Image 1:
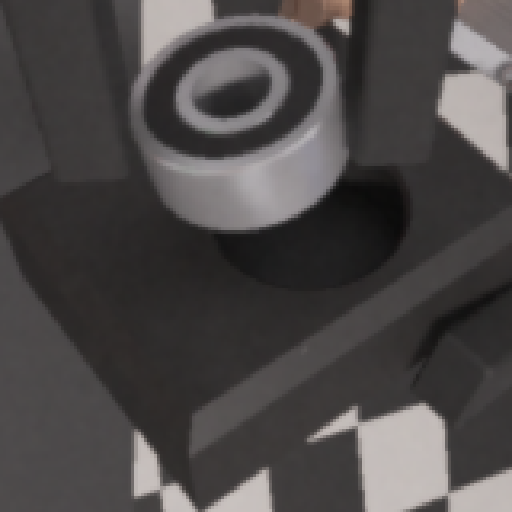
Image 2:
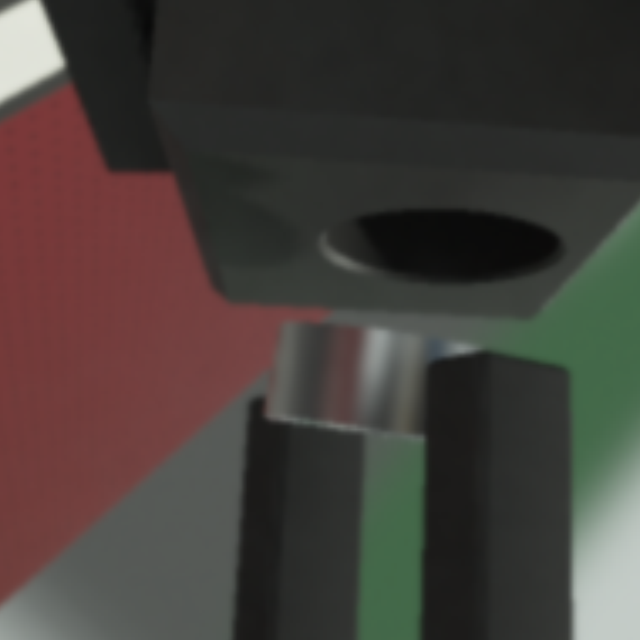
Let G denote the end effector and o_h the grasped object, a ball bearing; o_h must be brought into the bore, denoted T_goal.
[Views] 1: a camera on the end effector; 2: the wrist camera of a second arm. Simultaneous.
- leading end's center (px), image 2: (389, 342)
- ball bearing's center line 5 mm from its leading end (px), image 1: (237, 111)
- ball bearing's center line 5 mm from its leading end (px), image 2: (380, 400)

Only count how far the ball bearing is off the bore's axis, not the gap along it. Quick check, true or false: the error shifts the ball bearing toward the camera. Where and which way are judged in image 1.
False

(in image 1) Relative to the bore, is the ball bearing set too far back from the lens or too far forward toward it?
Too far back from the lens, 0.7 mm.
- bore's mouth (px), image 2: (442, 250)
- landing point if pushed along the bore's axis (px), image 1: (250, 198)

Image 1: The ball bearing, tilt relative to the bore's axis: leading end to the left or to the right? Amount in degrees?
10° right
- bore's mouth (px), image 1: (306, 203)
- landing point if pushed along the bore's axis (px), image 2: (392, 261)

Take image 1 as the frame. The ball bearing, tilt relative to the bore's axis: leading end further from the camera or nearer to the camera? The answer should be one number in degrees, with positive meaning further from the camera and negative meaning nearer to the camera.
0
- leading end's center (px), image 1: (248, 149)
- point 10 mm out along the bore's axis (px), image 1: (308, 133)
